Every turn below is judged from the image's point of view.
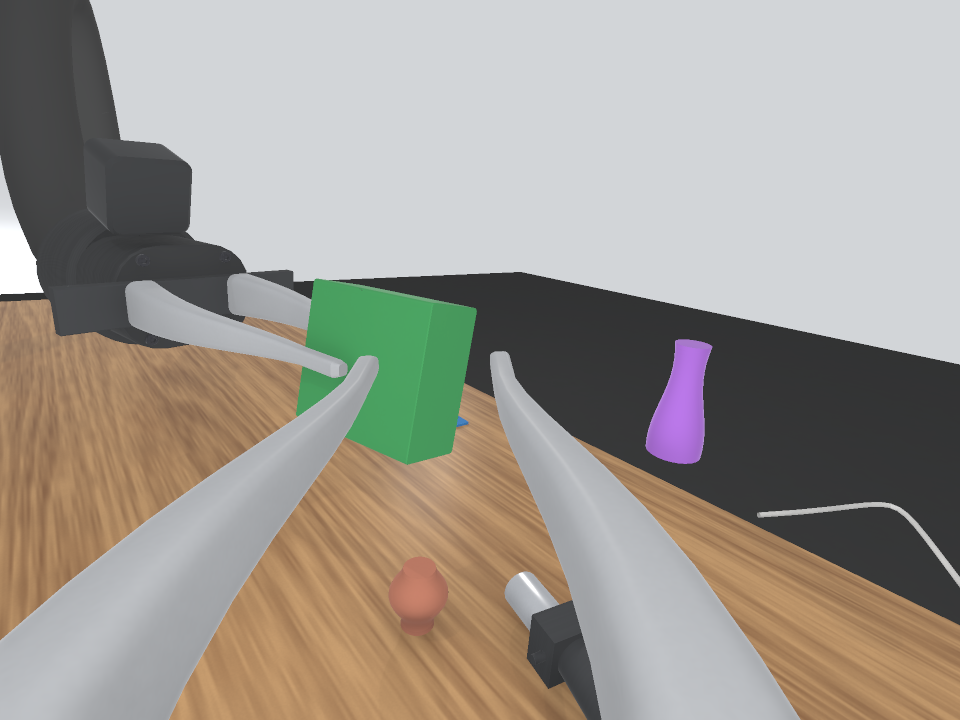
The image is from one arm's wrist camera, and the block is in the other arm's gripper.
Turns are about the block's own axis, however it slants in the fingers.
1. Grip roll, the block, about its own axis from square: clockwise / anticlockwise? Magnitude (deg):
clockwise, 11°
